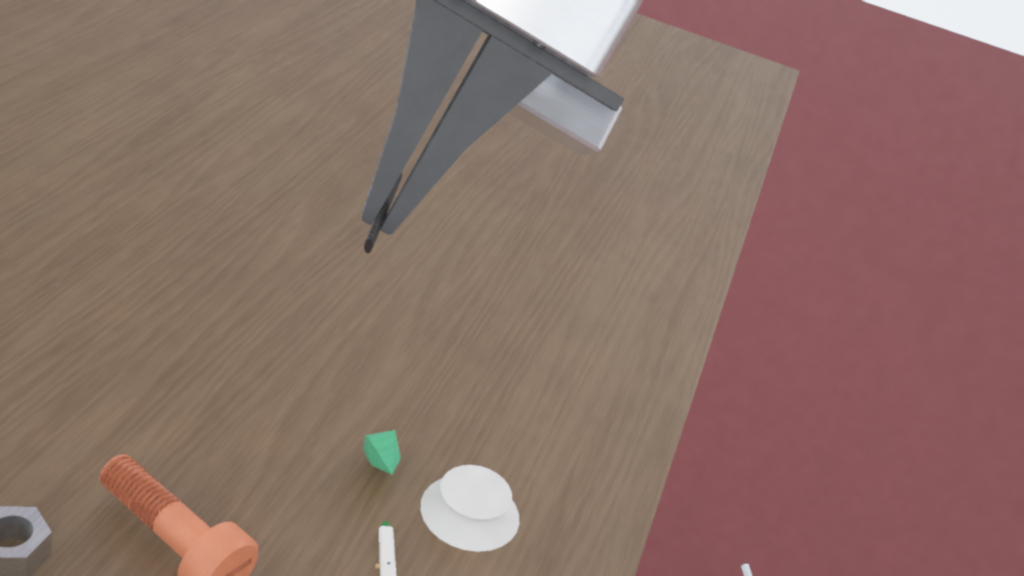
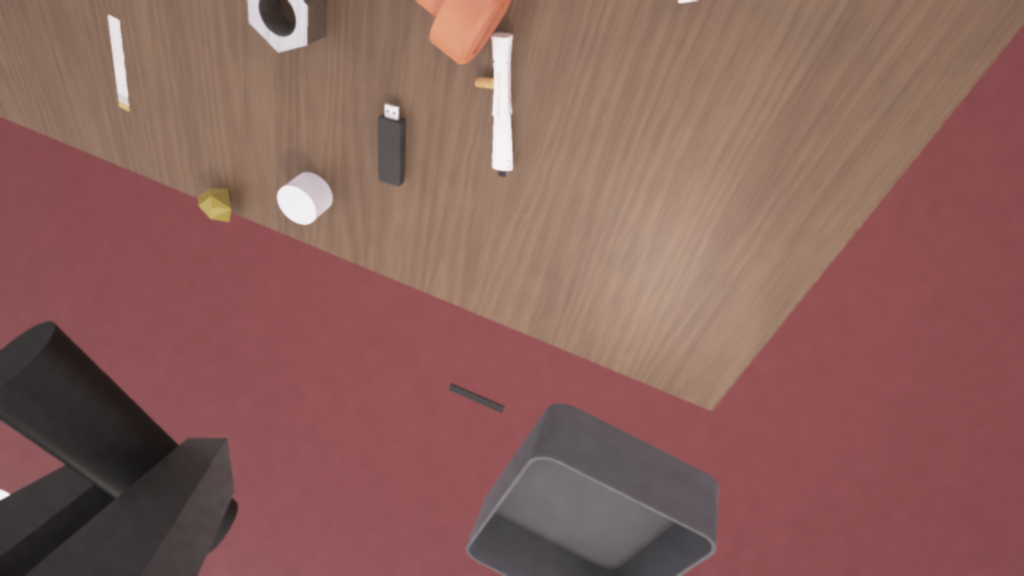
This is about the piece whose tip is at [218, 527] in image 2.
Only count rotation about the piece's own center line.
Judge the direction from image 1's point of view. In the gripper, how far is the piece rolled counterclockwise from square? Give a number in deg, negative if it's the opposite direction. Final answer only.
18

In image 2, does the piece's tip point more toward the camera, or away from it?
Away
